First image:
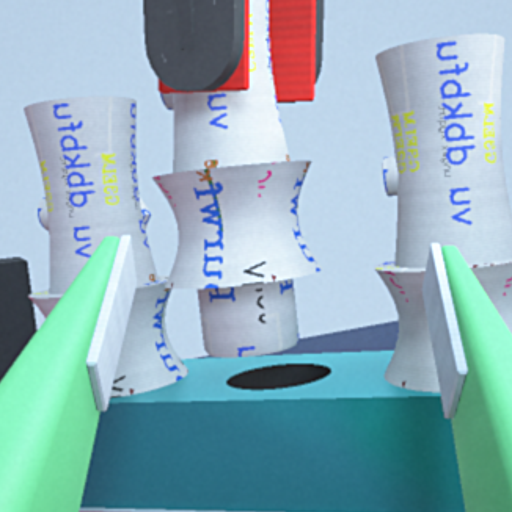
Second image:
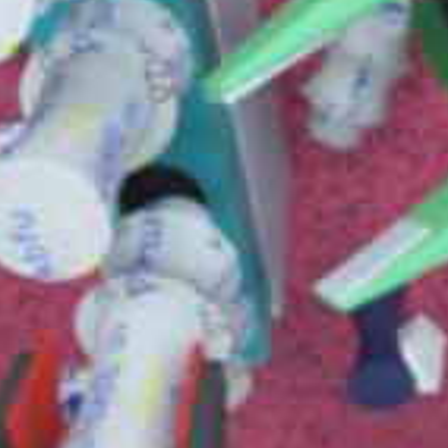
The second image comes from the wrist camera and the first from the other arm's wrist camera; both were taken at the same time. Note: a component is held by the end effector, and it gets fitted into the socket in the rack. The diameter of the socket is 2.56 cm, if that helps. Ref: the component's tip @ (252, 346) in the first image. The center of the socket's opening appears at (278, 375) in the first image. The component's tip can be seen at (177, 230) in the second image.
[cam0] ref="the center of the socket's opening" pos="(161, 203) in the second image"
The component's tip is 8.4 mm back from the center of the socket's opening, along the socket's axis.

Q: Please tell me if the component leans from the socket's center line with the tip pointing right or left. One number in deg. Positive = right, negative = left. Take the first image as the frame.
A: 0

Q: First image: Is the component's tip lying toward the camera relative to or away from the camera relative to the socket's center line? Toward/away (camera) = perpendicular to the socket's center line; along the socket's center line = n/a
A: toward

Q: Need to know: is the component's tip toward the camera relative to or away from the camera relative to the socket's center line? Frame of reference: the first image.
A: toward
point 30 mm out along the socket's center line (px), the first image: (265, 252)
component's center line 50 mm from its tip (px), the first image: (228, 133)
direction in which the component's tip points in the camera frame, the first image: [0.10, 0.99, 0.09]
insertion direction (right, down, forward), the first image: [0.10, 0.99, 0.09]
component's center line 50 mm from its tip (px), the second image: (146, 360)
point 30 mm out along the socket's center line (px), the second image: (142, 270)
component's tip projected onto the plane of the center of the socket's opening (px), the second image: (182, 212)
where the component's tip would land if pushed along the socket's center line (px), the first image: (256, 381)
